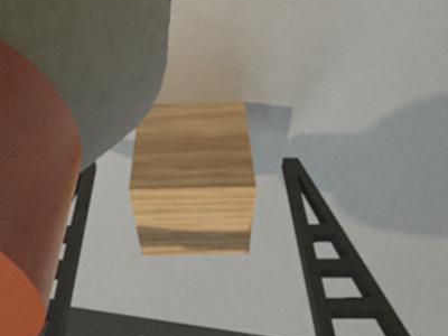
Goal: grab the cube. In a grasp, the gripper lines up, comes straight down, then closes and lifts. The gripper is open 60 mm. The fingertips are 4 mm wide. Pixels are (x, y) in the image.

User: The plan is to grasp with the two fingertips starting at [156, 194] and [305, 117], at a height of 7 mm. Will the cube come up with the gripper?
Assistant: No
